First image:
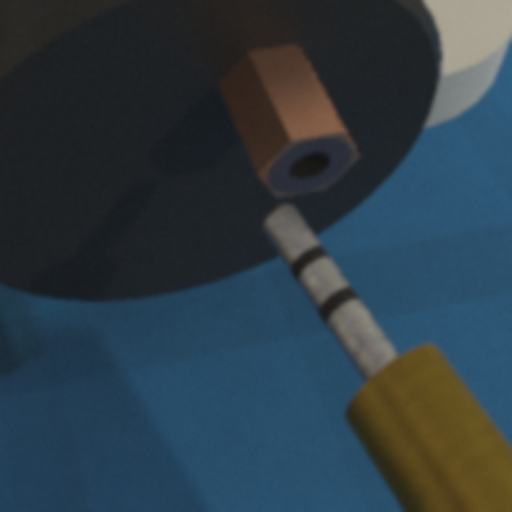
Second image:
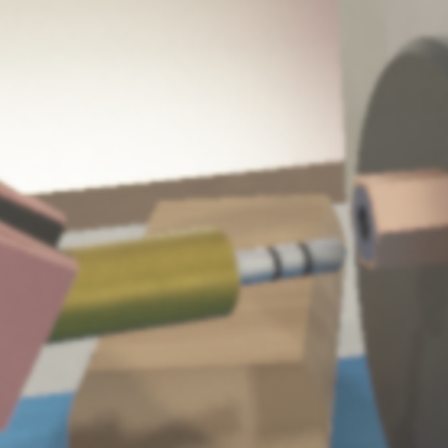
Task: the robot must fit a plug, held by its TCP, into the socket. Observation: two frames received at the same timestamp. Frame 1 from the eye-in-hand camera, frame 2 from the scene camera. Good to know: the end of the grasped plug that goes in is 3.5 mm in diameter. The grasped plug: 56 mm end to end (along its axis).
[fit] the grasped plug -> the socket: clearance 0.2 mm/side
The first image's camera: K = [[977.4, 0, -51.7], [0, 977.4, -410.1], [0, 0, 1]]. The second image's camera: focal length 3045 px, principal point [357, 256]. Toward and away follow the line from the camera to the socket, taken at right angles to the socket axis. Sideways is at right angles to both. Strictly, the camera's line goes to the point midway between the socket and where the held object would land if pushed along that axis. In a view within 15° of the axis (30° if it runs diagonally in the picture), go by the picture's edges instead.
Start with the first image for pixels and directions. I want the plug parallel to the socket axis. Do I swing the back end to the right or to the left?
left
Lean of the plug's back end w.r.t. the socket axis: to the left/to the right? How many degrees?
right, 12°
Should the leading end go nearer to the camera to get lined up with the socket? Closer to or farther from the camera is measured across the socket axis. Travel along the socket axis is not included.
yes
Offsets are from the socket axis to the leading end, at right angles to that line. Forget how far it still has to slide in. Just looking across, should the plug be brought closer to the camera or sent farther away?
closer
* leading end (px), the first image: [275, 213]
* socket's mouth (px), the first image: [309, 165]
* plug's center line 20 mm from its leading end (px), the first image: [453, 473]
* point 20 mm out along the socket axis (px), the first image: [444, 436]
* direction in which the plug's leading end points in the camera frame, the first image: [-0.38, -0.42, 0.82]
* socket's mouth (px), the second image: [363, 223]
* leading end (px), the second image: [340, 254]
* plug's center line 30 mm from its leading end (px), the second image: [72, 294]
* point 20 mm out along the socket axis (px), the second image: [171, 244]
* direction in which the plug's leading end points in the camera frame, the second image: [0.86, -0.13, 0.49]
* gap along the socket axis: 1.6 mm
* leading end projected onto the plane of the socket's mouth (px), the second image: [355, 252]
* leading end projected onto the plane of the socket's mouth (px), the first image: [267, 195]
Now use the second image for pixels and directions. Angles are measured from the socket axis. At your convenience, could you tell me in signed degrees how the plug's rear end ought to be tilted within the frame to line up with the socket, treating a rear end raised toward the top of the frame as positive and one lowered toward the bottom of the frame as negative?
+2°
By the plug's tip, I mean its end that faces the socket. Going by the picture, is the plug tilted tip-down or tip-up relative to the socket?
tip-up
